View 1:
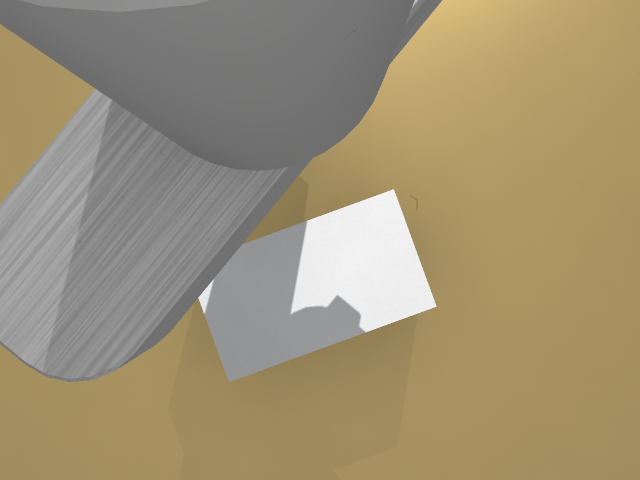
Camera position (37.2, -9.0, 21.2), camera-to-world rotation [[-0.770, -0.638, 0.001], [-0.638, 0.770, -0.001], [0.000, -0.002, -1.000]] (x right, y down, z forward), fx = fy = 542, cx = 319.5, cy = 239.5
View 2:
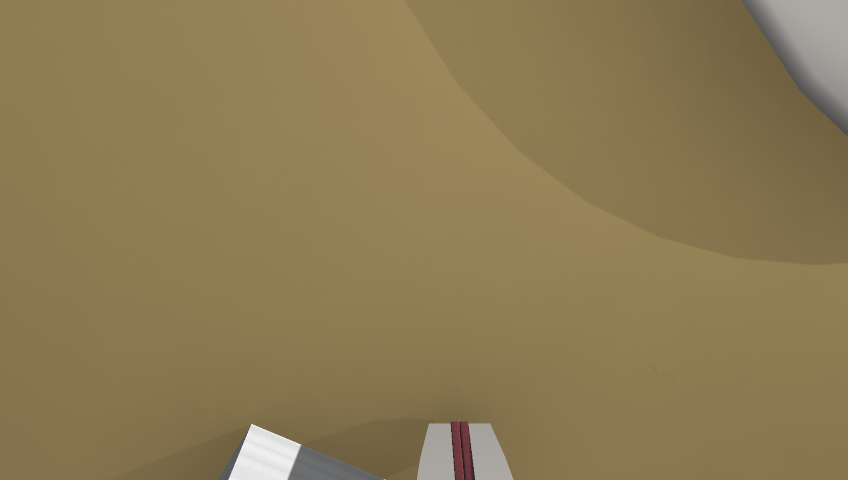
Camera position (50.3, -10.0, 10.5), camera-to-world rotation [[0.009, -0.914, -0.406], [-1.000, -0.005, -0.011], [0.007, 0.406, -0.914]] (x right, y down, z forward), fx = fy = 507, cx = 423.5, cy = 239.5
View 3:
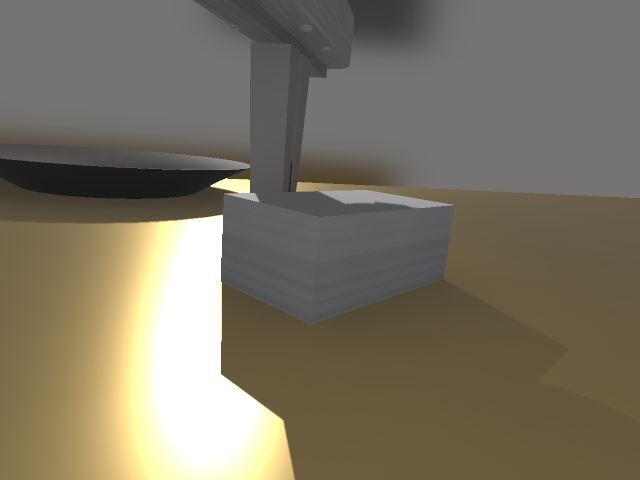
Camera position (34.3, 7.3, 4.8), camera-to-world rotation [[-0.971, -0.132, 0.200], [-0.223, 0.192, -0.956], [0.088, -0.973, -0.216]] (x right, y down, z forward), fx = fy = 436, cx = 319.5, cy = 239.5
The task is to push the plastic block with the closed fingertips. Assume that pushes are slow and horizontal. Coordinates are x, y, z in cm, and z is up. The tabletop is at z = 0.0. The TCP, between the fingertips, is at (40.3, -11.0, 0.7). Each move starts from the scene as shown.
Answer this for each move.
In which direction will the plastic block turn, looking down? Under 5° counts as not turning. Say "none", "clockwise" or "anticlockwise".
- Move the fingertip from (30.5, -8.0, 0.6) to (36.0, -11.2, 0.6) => anticlockwise
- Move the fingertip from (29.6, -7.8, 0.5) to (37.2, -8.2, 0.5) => anticlockwise
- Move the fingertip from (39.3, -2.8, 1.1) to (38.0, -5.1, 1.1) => none
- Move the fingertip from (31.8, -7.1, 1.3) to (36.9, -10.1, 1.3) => anticlockwise
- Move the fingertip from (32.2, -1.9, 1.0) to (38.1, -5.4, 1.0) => clockwise
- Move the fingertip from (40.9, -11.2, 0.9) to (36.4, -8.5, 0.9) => clockwise
